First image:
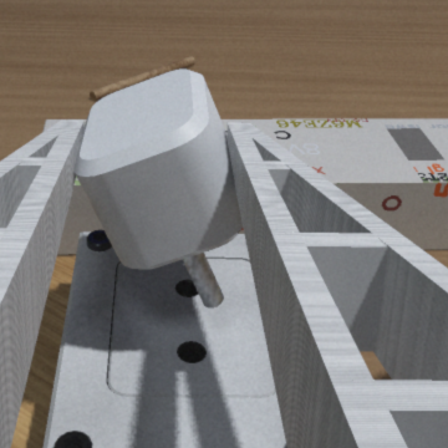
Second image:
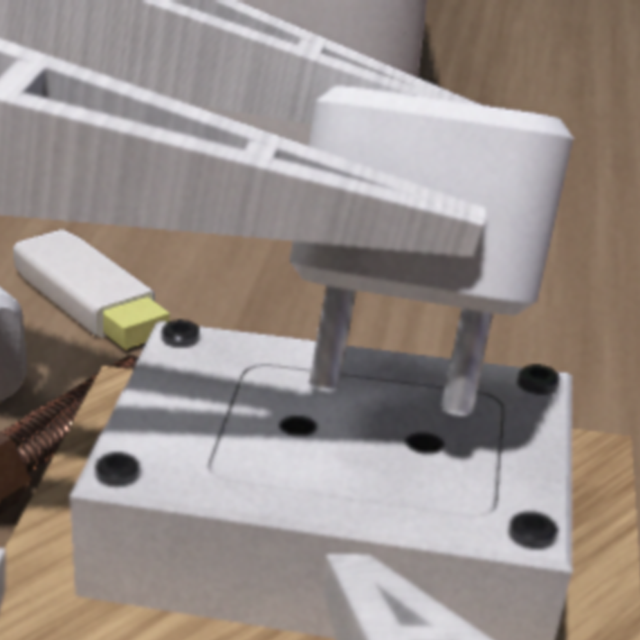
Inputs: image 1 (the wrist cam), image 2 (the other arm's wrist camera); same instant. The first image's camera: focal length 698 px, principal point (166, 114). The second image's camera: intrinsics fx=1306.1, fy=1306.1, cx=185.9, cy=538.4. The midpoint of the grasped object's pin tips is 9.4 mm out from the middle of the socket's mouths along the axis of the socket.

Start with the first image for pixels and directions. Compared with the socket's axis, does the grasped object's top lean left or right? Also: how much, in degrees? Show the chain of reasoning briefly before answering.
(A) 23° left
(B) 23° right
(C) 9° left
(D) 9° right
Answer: Tip at (211, 272)
30 mm back along its center line: (158, 155)
If it were straight, that would be at (219, 148)
The difference has a component of 61.2 px left
At about 5.18 px/mm, that's 61.2 / 5.18 = 11.8 mm
Its top leans asin(11.8 / 30) = 23° that way, so its tip points right
Answer: A

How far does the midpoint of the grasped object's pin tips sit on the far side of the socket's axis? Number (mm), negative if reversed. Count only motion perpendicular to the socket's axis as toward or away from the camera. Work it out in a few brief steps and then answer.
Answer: The first image: tip at (211, 272), socket at (189, 318)
The second image: tip at (389, 400), socket at (361, 434)
Let g be the gap along the axis, d the offset away from the first image's camera, and s the offset to the right in the first image
s ≈ 4.1 mm
In the first image it looks 9.5 mm out along the axis: 0.73 g + 0.68 d - 0.01 s = 9.5
In the second image it looks 3.4 mm across the axis (right is positive): 0.99 d - 0.15 s = 3.4
Solving: g = 9.3 mm, d = 4.1 mm
Answer: 4.1

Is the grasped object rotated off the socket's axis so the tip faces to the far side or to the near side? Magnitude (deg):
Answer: near side, 1°

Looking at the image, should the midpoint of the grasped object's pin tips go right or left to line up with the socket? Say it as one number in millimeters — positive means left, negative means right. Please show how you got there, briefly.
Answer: Tip at (211, 272), socket at (189, 318)
Gap along the axis ≈ 9.4 mm
Pushed straight in, it lands at (209, 306)
Its miss has a component of 19.2 px right
Scale that way ≈ 4.67 px/mm
Offset = 19.2 / 4.67 = 4.1 mm
Answer: 4.1
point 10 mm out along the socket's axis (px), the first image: (191, 281)
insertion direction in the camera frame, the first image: [-0.02, 0.89, 0.45]
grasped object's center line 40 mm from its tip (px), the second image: (446, 107)
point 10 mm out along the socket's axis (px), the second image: (367, 377)
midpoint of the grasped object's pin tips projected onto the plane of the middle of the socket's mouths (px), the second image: (382, 454)

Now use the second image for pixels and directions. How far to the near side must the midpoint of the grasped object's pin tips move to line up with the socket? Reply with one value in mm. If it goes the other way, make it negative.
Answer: -4.6
